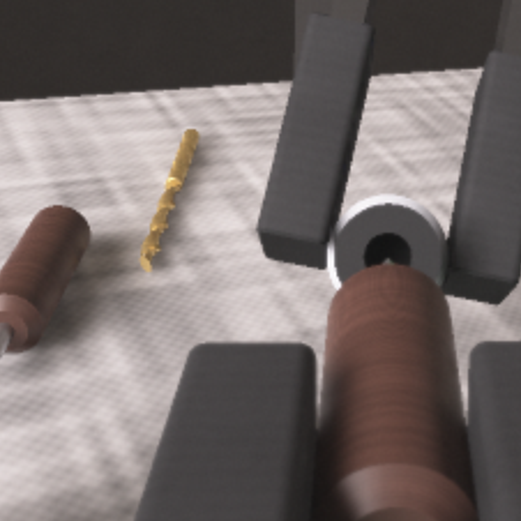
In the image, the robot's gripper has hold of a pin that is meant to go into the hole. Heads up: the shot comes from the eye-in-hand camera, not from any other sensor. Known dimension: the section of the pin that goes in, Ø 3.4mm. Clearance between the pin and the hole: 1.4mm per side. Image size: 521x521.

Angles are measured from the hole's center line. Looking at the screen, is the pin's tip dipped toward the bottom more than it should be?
No

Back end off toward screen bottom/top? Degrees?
Toward screen bottom, 21.9°

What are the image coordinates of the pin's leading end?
(387, 260)

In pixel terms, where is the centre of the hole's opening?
(387, 257)

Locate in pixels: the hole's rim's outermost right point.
(412, 257)

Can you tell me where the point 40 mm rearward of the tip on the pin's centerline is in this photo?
(392, 470)

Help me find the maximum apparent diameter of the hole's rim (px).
49 px

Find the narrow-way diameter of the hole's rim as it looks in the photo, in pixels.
48 px

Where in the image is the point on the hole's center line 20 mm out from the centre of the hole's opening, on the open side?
(387, 260)

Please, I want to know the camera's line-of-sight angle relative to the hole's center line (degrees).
0.9°

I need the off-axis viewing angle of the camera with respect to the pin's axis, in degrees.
23.0°

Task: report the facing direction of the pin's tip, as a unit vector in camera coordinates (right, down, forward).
[-0.05, -0.25, 0.97]

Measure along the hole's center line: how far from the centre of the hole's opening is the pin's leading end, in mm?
Hard to tell from nearly end-on: roughly 20 to 37 mm. A side view would settle it.

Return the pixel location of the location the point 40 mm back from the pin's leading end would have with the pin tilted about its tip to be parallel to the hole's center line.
(387, 271)

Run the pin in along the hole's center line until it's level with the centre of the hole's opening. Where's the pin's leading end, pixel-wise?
(388, 257)
